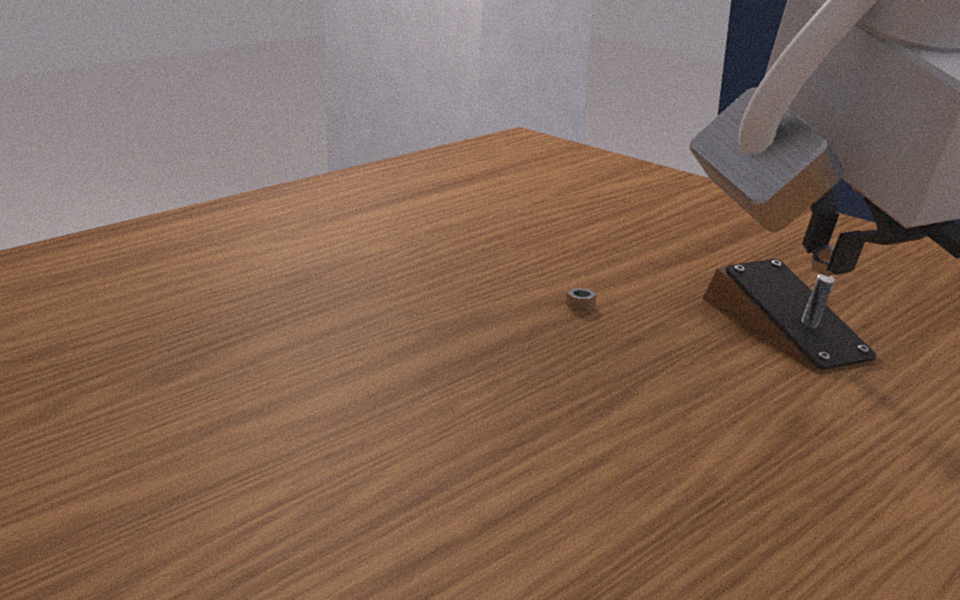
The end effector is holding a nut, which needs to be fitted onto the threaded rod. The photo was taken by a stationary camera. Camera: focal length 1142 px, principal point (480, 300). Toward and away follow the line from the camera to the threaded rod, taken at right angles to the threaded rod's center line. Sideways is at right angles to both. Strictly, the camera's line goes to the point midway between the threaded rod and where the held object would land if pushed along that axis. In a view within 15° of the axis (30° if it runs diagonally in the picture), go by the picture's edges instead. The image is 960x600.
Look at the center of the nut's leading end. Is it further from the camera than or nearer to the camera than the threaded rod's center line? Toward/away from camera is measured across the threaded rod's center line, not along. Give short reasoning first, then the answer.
Leading end at (826, 266), threaded rod at (826, 277)
Gap along the axis ≈ 9.3 mm
Pushed straight on, it lands at (820, 283)
Its miss has a component of 6.8 px nearer to the camera
Scale that way ≈ 1.11 px/mm
Offset = 6.8 / 1.11 = 6.1 mm
So: nearer
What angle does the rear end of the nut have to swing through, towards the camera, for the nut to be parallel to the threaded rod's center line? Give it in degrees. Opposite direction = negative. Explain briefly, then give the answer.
Leading end at (826, 266)
10 mm back along its center line: (828, 249)
If it were straight, that would be at (833, 248)
The difference has a component of 2.3 px nearer to the camera
At about 1.09 px/mm, that's 2.3 / 1.09 = 2.1 mm
Its rear end leans asin(2.1 / 10) = 12° that way, so its leading end points further from the camera
So: -12
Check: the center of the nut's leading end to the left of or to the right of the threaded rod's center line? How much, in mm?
left, 1.7 mm
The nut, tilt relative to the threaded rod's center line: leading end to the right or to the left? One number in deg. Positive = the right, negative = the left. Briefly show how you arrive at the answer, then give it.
Leading end at (826, 266)
10 mm back along its center line: (828, 249)
If it were straight, that would be at (833, 248)
The difference has a component of 3.8 px to the left
At about 2.31 px/mm, that's 3.8 / 2.31 = 1.6 mm
Its rear end leans asin(1.6 / 10) = 9° that way, so its leading end points to the right
So: 9
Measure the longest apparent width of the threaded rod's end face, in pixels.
17 px
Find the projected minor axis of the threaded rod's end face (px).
8 px
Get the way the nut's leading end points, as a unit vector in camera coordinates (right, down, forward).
[0.11, 0.73, 0.68]
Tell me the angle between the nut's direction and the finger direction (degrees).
16°
